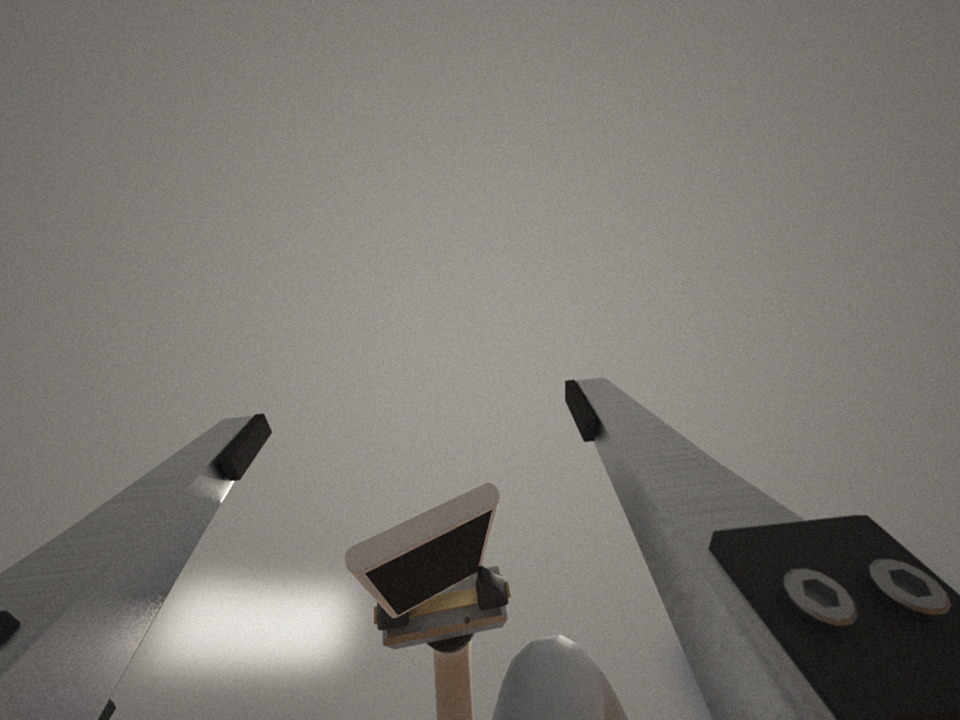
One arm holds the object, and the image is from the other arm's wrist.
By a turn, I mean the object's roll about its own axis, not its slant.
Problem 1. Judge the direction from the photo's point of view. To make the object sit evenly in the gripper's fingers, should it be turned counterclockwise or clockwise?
clockwise
